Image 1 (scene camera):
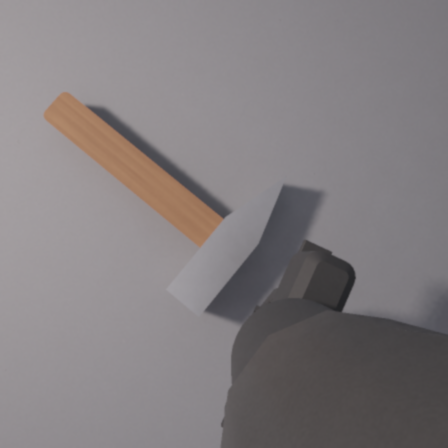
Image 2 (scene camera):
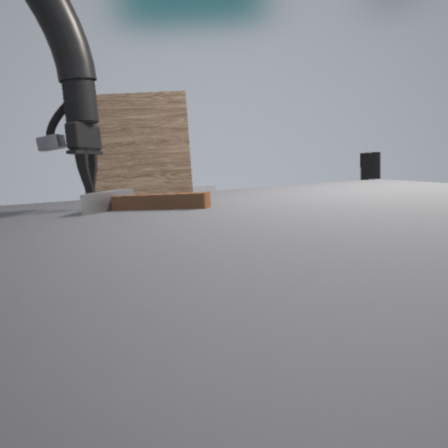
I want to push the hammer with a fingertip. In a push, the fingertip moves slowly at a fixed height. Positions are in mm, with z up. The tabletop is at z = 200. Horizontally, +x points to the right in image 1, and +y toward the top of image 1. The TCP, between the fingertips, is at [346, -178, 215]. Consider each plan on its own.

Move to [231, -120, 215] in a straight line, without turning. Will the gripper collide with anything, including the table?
Yes.

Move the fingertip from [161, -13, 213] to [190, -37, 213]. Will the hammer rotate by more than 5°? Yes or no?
No

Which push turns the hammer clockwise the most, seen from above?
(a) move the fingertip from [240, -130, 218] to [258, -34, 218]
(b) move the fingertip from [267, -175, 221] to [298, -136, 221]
(a)

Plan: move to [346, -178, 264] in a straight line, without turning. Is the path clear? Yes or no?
Yes

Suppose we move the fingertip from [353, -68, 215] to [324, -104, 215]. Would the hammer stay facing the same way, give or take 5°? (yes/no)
no

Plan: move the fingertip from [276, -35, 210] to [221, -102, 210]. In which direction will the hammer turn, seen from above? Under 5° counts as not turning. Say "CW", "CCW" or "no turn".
CCW
